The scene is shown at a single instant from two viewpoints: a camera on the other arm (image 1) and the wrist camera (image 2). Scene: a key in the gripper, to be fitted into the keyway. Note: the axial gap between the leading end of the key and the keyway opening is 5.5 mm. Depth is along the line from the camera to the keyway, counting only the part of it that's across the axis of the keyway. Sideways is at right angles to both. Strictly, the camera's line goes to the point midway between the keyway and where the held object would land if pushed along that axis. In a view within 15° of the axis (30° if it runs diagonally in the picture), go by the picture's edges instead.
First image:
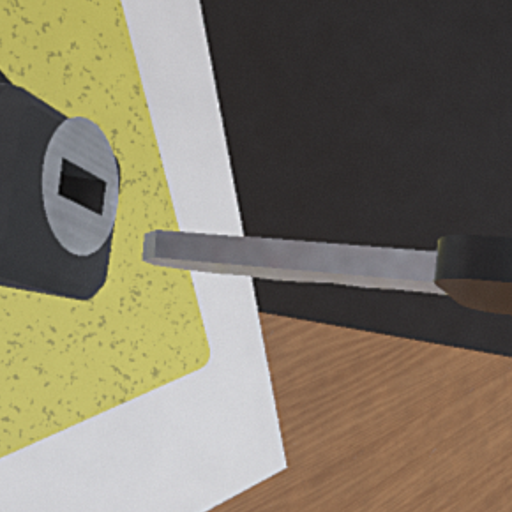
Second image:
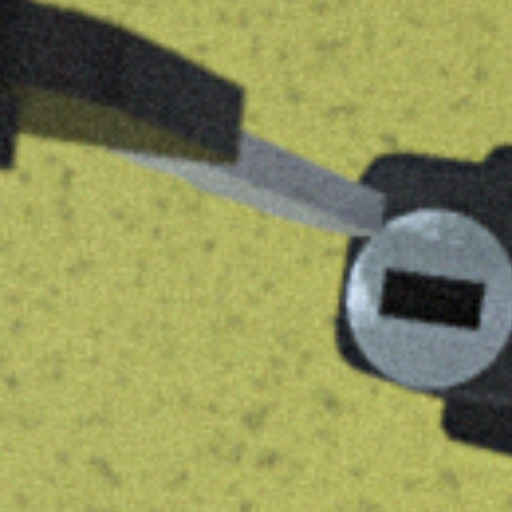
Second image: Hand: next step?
Swing the key's back end 6° away from the camera, pivoting on its tip. Move the key 3 mm down in the image and 5 mm towards the camera. Then slide it straight in.
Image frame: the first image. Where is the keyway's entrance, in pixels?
[82, 187]
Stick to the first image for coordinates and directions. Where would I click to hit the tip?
[148, 249]
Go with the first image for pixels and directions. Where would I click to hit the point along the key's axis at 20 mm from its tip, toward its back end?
[327, 264]
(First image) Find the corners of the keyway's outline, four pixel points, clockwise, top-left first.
[61, 156], [106, 181], [101, 216], [56, 194]
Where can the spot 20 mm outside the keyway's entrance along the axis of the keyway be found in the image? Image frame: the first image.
[273, 219]
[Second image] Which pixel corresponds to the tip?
[349, 215]
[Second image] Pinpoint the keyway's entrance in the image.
[432, 299]
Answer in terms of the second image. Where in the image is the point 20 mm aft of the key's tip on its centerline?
[215, 159]
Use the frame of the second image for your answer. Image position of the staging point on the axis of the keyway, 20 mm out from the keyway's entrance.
[290, 235]
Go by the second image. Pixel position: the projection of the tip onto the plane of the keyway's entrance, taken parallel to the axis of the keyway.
[386, 233]
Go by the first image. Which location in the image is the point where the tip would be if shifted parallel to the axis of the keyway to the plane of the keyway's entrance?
[100, 241]
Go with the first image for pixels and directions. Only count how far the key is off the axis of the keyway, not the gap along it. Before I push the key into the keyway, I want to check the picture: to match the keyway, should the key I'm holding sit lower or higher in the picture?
higher
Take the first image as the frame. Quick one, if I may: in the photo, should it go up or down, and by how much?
Up, 5 mm
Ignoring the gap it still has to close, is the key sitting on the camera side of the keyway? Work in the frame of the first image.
No
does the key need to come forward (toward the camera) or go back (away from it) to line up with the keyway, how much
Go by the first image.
forward, 4 mm
